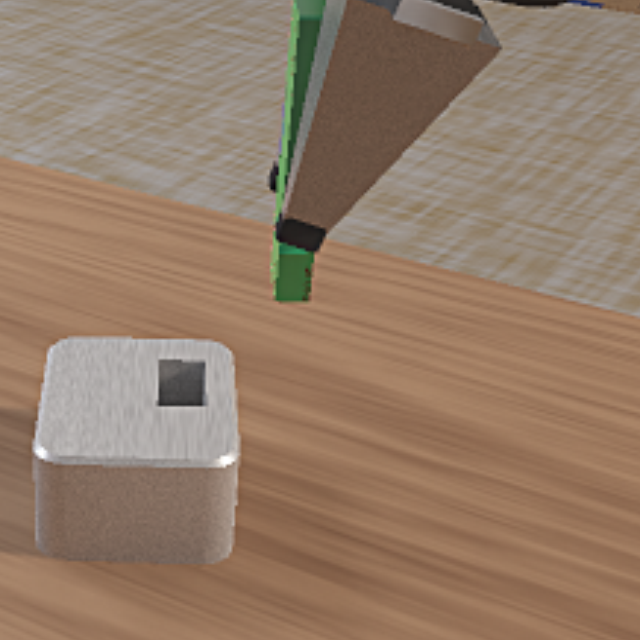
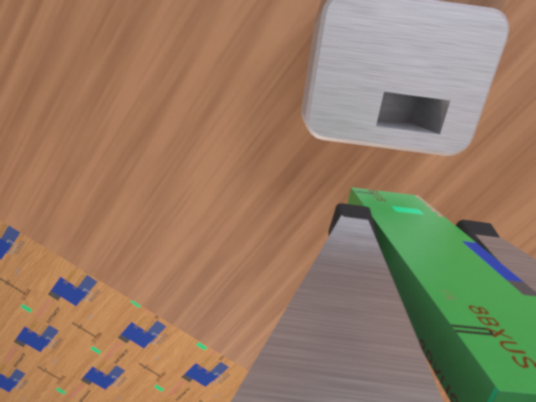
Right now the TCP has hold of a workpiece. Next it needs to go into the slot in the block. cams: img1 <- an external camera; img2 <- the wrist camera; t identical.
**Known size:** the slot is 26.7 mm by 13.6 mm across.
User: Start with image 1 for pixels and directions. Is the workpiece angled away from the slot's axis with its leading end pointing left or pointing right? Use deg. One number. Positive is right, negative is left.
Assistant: -0.1
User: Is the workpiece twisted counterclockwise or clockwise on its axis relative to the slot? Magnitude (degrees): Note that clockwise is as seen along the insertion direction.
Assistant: clockwise, 0.3 degrees
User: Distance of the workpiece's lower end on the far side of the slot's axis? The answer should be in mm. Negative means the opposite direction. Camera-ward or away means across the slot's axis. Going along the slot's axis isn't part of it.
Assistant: -15.8
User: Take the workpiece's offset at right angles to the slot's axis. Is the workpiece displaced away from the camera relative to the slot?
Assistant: No
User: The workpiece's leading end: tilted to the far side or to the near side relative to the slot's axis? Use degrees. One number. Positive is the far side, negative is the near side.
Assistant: -2.7
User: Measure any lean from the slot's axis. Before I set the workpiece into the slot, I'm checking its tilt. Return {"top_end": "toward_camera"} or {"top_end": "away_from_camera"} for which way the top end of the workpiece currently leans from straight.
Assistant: {"top_end": "away_from_camera"}
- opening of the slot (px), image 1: [182, 382]
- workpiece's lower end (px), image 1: [289, 285]
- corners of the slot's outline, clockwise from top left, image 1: [158, 359], [205, 360], [206, 406], [157, 405]
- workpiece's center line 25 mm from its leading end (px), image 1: [297, 192]
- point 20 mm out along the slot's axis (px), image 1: [184, 320]
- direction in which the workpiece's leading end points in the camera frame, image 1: [0.00, 0.84, 0.54]
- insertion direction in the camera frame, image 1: [0.01, 0.82, 0.58]
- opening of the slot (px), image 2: [412, 113]
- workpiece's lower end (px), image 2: [381, 204]
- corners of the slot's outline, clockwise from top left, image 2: [384, 91], [450, 100], [440, 134], [375, 126]
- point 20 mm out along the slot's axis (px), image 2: [433, 119]
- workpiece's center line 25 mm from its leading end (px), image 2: [414, 242]
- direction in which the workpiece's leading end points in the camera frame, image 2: [-0.01, -0.37, 0.93]
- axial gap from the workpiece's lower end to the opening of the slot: 39.9 mm
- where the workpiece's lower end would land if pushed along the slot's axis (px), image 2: [355, 170]
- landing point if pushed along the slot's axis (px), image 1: [277, 416]
